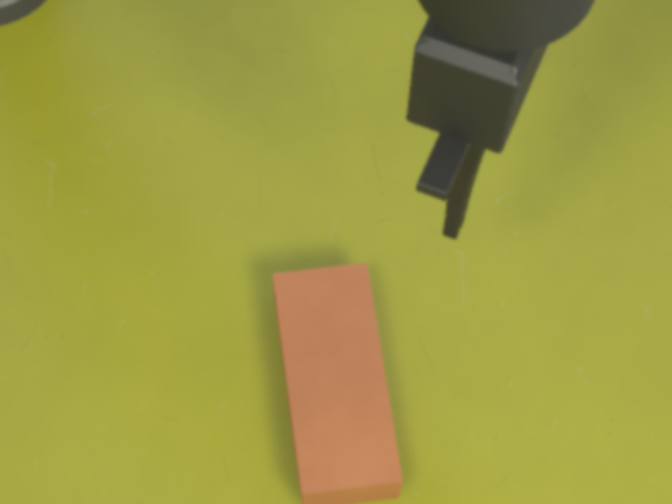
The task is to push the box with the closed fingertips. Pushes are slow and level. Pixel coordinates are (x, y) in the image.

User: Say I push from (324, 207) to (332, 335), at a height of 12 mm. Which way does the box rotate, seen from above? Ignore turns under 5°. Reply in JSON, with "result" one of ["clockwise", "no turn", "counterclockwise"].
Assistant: {"result": "no turn"}
